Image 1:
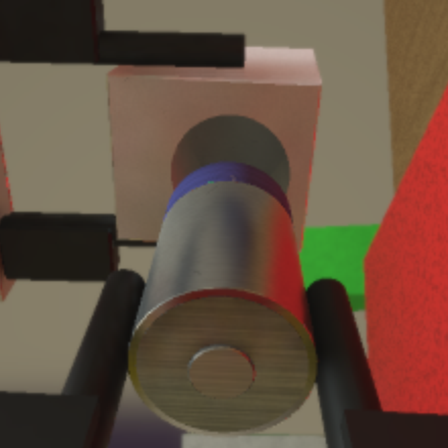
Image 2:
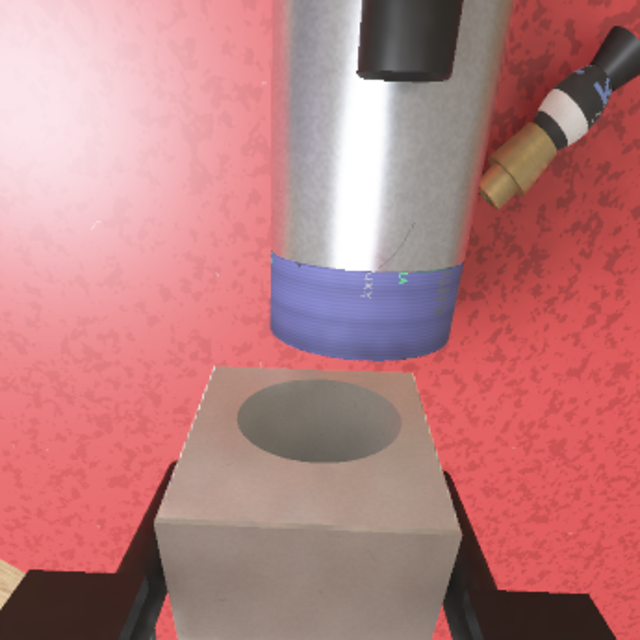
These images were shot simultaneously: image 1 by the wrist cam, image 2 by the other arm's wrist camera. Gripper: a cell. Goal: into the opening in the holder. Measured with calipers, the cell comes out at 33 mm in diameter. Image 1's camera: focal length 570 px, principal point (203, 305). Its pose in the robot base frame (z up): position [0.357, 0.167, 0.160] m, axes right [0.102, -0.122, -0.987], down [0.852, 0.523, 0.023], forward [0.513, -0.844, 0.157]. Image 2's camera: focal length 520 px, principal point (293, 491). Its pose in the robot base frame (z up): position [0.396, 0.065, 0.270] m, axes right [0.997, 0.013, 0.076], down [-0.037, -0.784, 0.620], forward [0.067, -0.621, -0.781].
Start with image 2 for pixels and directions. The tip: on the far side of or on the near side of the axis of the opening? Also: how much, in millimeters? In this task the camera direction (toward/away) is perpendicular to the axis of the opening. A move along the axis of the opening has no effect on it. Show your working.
Image 2: tip at (358, 330), opening at (318, 416)
Image 1: tip at (228, 222), opening at (229, 175)
Let g be the gap along the axis, d the offset away from image 2's camera, and s the offset to the right in image 2
s ≈ 6.5 mm
In image 2 it looks 16.1 mm out along the axis: 0.87 g + 0.5 d - 0.02 s = 16.1
In image 1 it looks 2.6 mm across the axis (right is positive): 0.99 d + 0.14 s = 2.6
Solving: g = 17.7 mm, d = 1.7 mm
So: 1.7 mm to the far side
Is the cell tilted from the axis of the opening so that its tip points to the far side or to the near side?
Near side
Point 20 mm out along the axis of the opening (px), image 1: (223, 202)
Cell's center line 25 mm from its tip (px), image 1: (226, 268)
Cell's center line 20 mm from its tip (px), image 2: (370, 210)
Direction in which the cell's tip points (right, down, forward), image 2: [-0.03, 0.82, 0.57]
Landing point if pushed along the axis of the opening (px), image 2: (350, 413)
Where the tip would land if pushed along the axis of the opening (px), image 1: (233, 198)
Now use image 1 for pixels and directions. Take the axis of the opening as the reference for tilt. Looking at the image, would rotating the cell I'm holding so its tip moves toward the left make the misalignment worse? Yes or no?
Yes
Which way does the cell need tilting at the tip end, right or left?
Right
